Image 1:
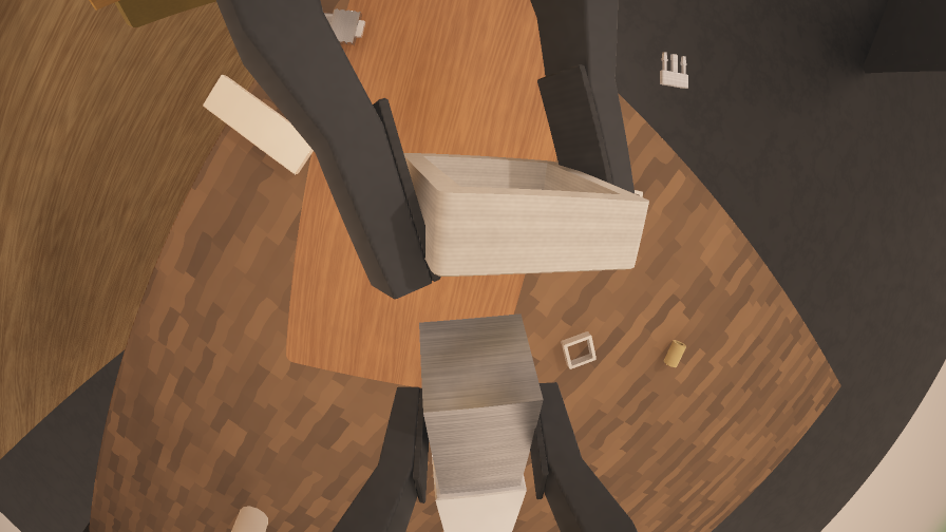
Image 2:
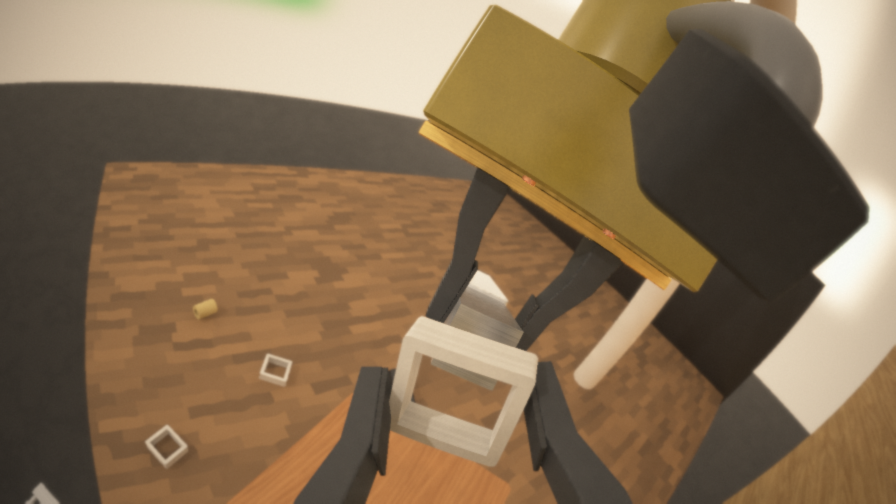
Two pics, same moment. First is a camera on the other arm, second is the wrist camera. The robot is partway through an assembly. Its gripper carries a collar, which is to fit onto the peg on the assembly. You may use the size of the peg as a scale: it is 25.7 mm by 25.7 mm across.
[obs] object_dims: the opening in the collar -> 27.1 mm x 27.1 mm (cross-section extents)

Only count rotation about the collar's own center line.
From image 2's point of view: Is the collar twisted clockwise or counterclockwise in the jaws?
clockwise
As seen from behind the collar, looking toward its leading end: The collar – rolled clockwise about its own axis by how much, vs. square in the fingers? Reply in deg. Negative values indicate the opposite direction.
15.7
